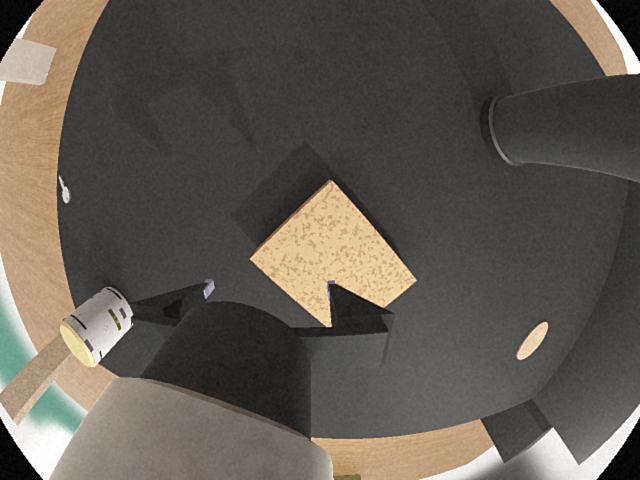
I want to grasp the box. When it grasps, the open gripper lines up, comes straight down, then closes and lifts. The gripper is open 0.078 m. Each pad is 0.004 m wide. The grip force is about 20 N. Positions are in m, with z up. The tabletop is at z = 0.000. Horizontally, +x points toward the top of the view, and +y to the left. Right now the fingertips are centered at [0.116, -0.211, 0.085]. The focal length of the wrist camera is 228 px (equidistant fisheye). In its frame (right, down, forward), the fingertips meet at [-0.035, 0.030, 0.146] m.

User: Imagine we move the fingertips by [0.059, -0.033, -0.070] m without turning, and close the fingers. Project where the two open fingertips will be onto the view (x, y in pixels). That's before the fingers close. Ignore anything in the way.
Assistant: [272, 187] and [359, 186]

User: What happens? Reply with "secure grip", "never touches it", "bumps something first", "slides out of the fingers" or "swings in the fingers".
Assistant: slides out of the fingers
